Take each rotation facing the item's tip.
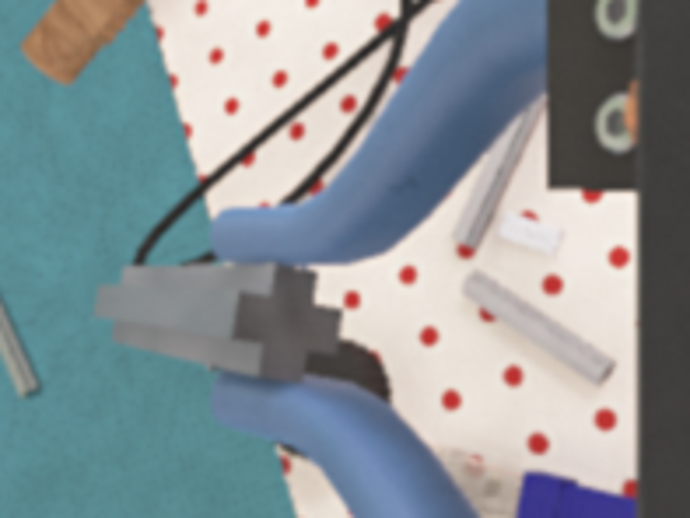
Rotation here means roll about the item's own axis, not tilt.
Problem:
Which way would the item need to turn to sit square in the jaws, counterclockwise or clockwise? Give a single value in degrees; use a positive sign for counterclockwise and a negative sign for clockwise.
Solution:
-10
